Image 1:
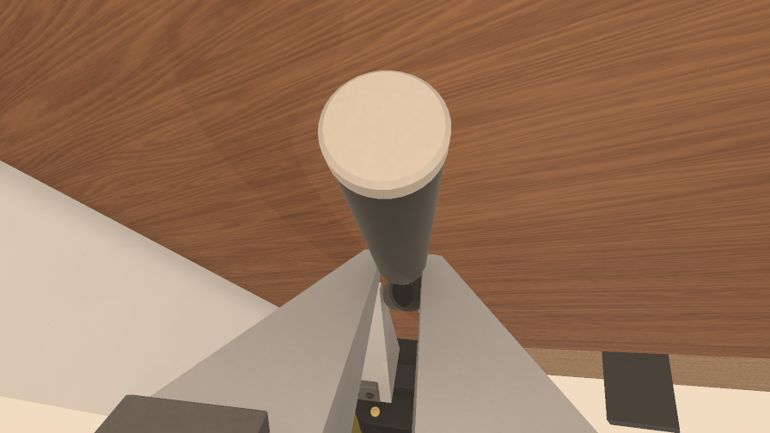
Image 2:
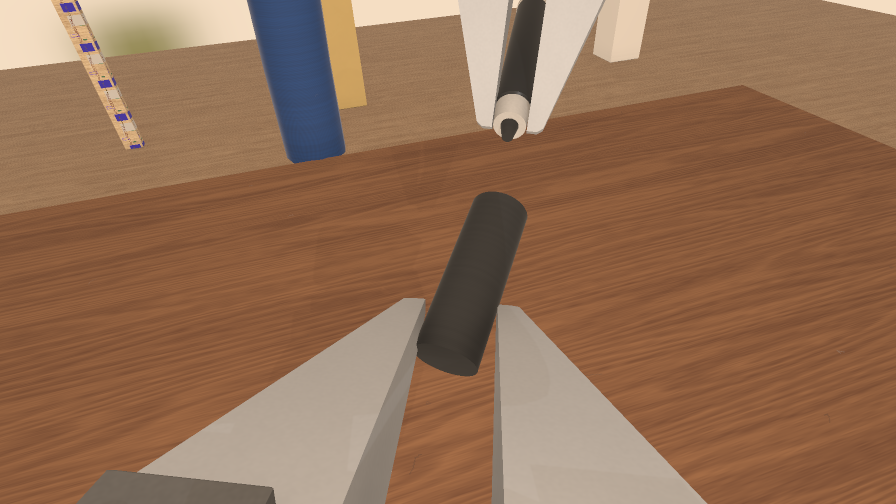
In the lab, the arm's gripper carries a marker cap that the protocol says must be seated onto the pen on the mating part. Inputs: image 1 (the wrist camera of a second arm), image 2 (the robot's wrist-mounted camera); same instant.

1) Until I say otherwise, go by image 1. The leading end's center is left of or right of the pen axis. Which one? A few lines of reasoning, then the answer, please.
Leading end at (409, 290), pen at (402, 269)
Gap along the axis ≈ 31.4 mm
Pushed straight on, it lands at (409, 276)
Its miss has a component of 6.5 px right
Scale that way ≈ 3.56 px/mm
Offset = 6.5 / 3.56 = 1.8 mm
Answer: Right

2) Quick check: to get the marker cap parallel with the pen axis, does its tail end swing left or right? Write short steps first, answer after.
Leading end at (409, 290)
30 mm back along its center line: (401, 293)
If it were straight, that would be at (410, 299)
The difference has a component of 8.9 px left
At about 2.37 px/mm, that's 8.9 / 2.37 = 3.8 mm
Its tail end leans asin(3.8 / 30) = 7° that way, so its leading end points right
Answer: Right

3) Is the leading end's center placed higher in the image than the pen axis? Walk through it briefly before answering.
Leading end at (409, 290), pen at (402, 269)
Gap along the axis ≈ 31.4 mm
Pushed straight on, it lands at (409, 276)
Its miss has a component of 7.3 px down in the image
Scale that way ≈ 3.54 px/mm
Offset = 7.3 / 3.54 = 2.1 mm
Answer: No

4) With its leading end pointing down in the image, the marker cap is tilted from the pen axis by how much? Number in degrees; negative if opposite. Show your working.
Leading end at (409, 290)
30 mm back along its center line: (401, 293)
If it were straight, that would be at (410, 299)
The difference has a component of 5.9 px up in the image
At about 2.39 px/mm, that's 5.9 / 2.39 = 2.5 mm
Its tail end leans asin(2.5 / 30) = 5° that way, so its leading end points down in the image
Answer: 5

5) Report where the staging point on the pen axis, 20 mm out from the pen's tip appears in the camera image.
(403, 279)

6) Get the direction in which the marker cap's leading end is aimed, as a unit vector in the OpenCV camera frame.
[0.06, -0.21, -0.97]

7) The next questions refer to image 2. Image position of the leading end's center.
(499, 210)

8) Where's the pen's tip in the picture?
(507, 137)

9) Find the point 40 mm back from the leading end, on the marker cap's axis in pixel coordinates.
(448, 349)

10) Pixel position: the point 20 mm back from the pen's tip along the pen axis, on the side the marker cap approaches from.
(497, 183)

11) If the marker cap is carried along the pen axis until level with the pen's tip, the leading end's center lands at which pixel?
(514, 133)

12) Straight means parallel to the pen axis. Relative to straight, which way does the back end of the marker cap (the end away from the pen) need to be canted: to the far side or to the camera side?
Camera side

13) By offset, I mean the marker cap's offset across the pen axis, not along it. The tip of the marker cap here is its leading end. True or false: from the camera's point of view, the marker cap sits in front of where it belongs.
True

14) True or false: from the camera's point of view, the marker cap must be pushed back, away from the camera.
True
